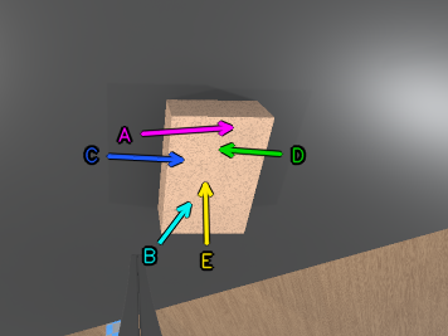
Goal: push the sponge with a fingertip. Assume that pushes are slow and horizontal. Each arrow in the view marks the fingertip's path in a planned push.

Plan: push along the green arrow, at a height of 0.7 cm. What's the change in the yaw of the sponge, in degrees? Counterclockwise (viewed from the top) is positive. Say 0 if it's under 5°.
14
